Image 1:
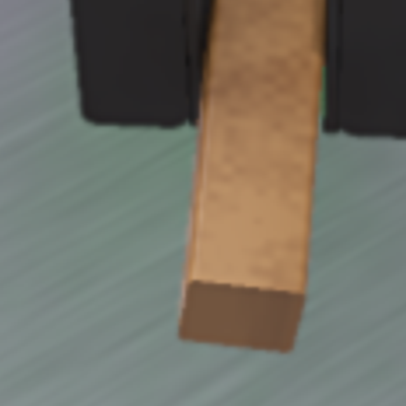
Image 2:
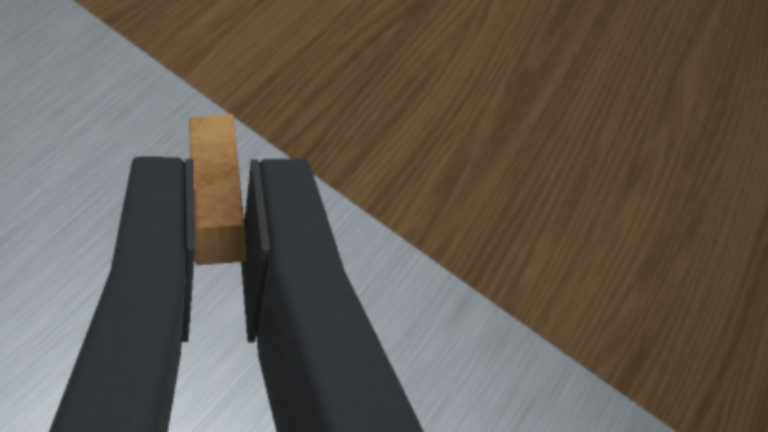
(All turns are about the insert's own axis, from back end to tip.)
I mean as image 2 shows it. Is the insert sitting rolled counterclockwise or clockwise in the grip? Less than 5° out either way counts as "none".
counterclockwise
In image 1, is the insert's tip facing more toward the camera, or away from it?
toward
